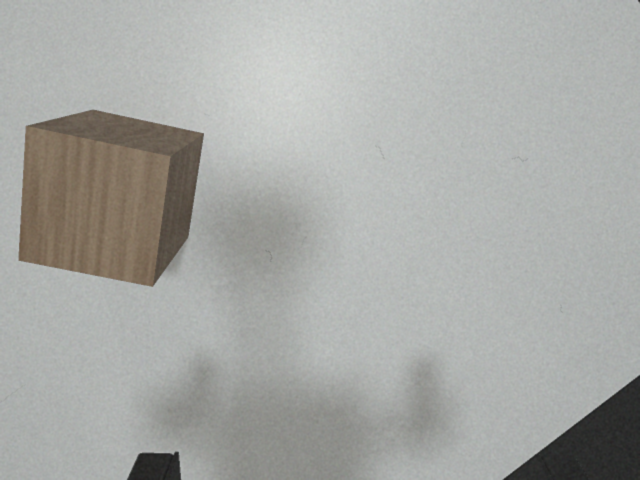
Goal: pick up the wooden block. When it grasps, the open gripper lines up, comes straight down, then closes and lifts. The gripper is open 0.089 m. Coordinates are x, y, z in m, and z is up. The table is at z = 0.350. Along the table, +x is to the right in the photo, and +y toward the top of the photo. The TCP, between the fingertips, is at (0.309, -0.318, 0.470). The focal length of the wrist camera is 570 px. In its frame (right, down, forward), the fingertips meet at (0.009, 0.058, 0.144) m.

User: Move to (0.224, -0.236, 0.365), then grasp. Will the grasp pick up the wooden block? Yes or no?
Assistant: No

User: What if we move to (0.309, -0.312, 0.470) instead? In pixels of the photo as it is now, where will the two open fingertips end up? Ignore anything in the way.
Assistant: (178, 448) and (534, 450)

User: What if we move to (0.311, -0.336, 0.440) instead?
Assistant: (215, 452) and (500, 454)

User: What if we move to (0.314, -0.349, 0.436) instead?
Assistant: (228, 477) and (500, 479)
